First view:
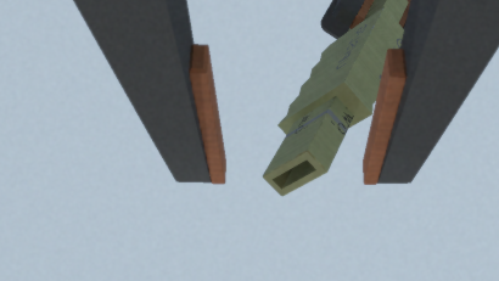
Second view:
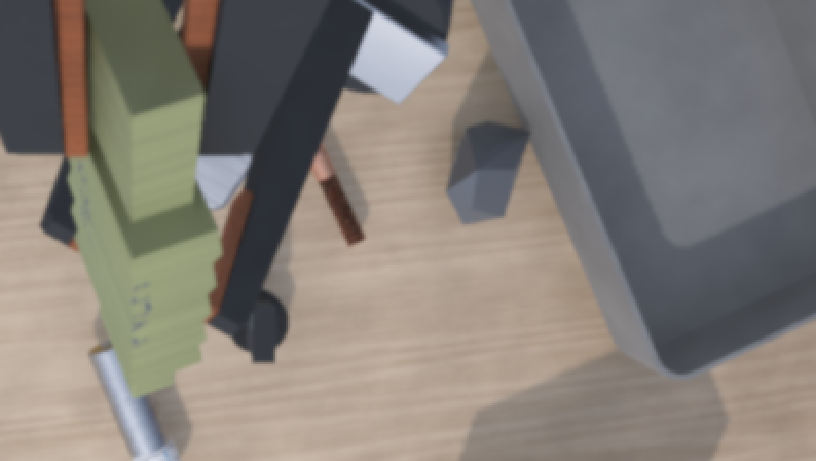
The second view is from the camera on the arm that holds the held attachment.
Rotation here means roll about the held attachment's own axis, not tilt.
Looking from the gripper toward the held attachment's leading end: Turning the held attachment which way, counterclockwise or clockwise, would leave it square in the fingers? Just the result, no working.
clockwise
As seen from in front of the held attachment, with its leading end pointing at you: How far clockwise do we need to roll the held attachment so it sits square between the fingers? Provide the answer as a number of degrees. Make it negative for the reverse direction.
-20
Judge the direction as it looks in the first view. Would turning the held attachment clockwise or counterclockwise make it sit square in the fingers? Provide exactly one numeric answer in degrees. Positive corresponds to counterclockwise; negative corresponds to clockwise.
+20
